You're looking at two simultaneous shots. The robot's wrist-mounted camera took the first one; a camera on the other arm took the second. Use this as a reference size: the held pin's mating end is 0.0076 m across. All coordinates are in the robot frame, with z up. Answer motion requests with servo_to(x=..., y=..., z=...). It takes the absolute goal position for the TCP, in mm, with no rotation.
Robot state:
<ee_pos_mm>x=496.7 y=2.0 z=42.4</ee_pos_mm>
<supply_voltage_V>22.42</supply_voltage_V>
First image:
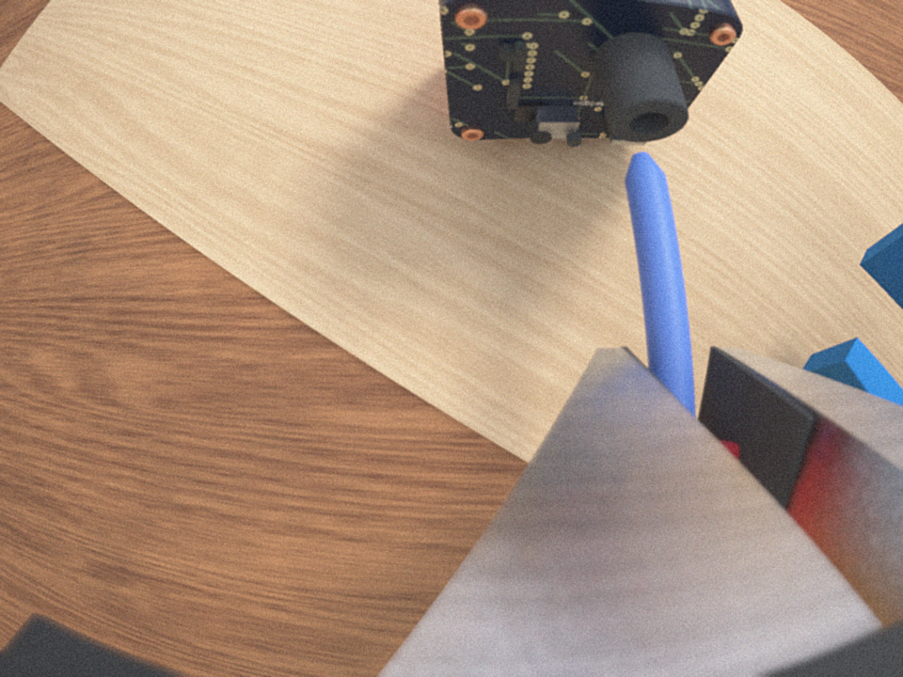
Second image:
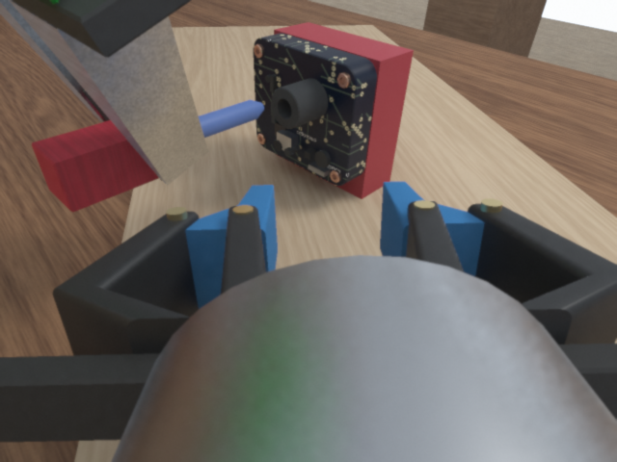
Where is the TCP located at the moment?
x=496.7 y=2.0 z=42.4
